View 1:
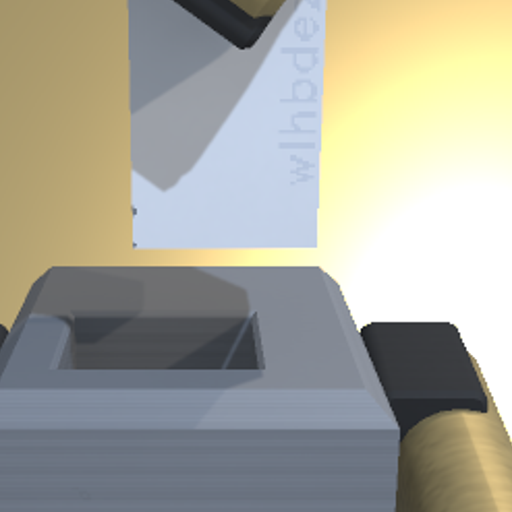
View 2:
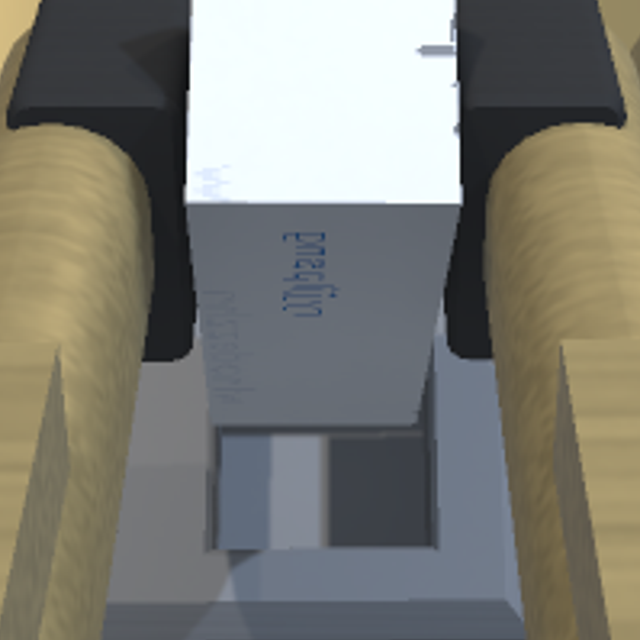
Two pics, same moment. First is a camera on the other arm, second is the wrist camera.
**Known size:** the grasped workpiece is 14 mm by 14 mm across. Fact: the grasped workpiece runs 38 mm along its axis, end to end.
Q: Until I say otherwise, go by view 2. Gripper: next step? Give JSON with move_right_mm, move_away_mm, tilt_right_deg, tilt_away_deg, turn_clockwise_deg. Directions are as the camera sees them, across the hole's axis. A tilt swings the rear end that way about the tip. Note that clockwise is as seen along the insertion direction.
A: {"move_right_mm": 0.4, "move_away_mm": -5.2, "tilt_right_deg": -1, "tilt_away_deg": 0, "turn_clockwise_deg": 0}
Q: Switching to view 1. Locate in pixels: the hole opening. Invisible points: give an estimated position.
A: [160, 337]
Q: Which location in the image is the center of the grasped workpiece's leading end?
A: [223, 227]
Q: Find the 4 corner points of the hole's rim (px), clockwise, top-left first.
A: [74, 312], [251, 312], [259, 367], [55, 367]
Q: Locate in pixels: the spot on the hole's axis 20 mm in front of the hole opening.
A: [157, 92]
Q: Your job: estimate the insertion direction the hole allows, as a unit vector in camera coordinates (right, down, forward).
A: [0.00, 0.93, 0.36]
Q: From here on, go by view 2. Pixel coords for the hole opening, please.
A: [322, 439]
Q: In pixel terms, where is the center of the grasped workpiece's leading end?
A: [313, 328]
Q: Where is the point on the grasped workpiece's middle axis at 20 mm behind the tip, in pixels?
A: [318, 215]
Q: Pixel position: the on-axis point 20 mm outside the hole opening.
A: [320, 347]
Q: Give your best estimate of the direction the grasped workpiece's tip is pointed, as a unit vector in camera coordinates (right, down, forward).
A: [-0.05, 0.42, 0.91]
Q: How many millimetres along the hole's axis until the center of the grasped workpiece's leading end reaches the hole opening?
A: 9.2 mm
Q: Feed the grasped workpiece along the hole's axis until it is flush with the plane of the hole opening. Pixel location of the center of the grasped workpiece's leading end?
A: [315, 371]
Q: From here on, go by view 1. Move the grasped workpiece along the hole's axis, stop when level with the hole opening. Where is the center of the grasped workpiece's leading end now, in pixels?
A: [222, 335]
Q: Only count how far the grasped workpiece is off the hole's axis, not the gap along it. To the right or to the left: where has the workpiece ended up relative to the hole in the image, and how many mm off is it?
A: To the right, 5.2 mm
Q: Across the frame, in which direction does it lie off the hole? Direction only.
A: right
